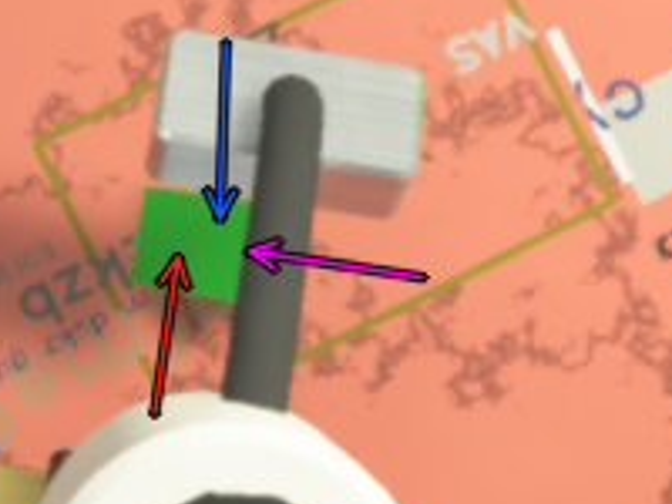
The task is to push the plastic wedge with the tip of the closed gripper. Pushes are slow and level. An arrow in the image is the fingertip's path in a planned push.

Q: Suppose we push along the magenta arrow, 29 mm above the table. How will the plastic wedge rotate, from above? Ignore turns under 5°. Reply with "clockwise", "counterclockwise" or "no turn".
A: no turn
